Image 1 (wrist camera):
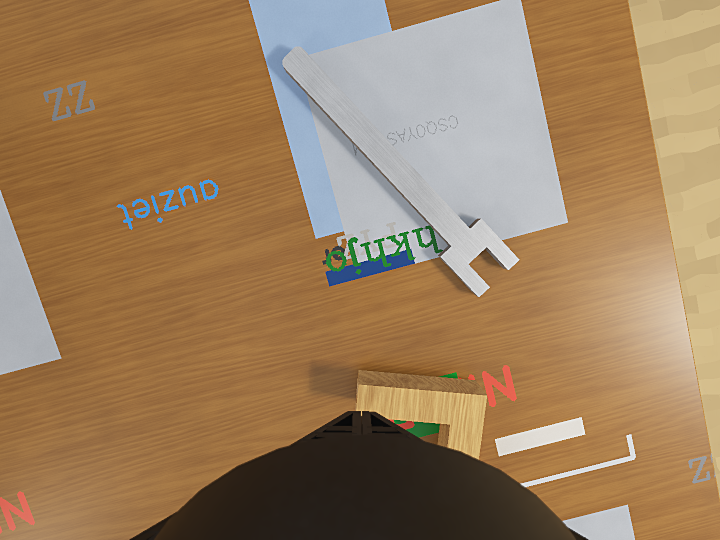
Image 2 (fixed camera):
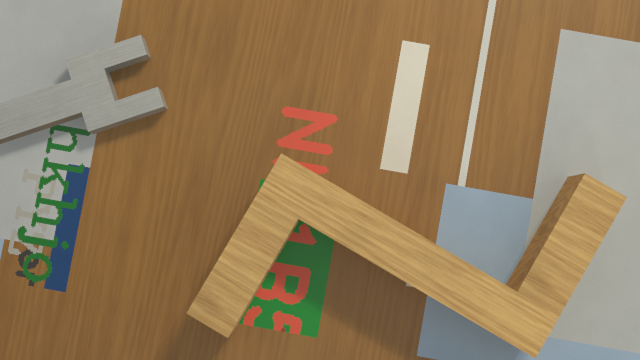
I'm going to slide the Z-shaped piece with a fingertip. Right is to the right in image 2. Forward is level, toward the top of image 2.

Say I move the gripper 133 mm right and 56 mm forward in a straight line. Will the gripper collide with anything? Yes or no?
No
